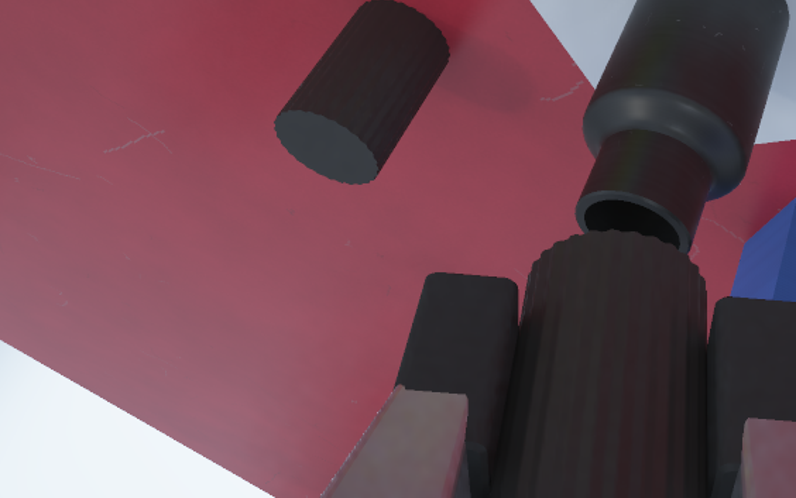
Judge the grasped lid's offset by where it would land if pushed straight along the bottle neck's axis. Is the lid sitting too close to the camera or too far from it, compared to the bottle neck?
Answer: Too close
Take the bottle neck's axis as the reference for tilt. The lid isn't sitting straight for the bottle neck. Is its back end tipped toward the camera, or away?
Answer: Toward
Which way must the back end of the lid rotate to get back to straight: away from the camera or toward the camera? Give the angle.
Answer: Away from the camera, 11°
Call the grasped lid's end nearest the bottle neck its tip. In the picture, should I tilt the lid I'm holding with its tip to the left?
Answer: No
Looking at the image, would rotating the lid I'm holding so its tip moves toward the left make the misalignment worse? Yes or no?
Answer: Yes
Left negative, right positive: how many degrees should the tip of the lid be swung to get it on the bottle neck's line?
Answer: 12°
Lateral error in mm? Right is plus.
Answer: 0.8 mm
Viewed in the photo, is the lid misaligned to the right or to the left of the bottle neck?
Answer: Right
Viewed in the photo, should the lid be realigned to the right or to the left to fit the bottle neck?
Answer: Left
